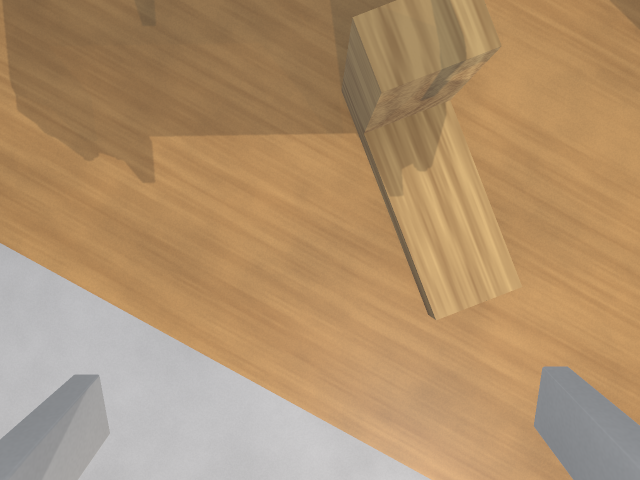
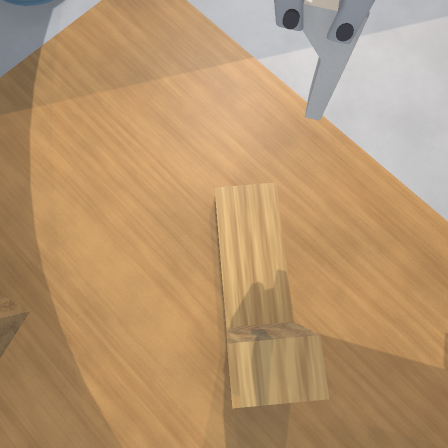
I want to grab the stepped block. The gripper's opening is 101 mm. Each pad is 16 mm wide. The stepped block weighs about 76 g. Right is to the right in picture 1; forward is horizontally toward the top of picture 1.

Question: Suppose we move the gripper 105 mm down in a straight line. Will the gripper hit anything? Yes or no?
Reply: Yes
